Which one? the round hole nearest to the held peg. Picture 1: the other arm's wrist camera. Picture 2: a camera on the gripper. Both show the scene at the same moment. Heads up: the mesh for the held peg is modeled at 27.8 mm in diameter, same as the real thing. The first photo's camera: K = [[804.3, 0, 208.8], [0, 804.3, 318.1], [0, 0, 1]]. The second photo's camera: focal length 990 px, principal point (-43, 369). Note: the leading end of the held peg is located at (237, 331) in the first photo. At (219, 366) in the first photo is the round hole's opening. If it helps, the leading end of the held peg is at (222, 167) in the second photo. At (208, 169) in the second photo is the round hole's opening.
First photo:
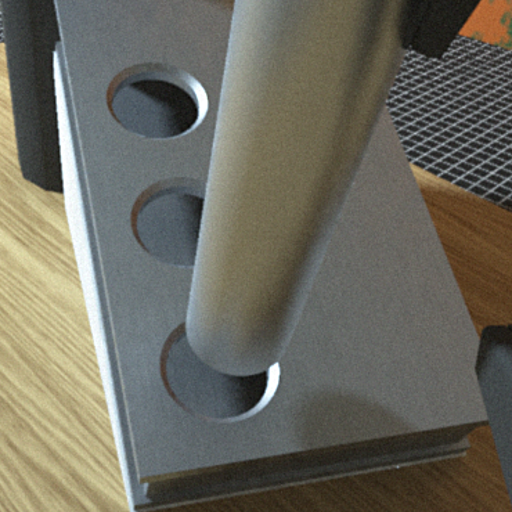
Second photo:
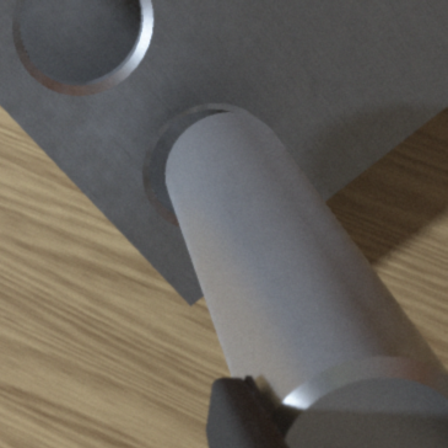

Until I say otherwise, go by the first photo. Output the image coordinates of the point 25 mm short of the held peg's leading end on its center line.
(250, 282)

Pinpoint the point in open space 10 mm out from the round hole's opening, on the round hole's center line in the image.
(225, 350)

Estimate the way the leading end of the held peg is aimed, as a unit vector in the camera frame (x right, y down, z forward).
[-0.10, 0.49, 0.87]

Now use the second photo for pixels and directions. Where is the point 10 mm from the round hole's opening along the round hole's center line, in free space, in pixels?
(216, 181)

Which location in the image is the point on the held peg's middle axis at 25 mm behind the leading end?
(241, 203)

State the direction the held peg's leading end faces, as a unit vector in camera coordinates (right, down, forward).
[0.07, -0.49, 0.87]

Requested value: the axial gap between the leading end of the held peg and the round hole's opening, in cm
1.4

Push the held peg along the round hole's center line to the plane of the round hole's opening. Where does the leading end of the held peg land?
(211, 150)

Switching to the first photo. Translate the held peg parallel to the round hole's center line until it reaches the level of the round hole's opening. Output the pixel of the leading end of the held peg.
(229, 353)

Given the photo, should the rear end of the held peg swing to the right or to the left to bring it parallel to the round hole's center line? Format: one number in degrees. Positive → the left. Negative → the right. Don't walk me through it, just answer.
-2

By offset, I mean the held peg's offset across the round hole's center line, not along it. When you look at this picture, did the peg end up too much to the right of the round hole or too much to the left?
right

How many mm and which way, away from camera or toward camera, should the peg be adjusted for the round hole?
5 mm toward the camera.

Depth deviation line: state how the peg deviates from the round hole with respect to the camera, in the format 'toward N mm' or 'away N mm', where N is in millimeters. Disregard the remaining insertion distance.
away 5 mm

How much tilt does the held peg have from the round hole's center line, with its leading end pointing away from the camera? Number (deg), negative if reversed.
0

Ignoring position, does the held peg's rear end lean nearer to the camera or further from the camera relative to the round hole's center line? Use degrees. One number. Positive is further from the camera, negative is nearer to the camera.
0

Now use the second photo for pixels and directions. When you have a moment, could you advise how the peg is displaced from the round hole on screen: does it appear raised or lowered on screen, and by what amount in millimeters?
Raised, 5 mm
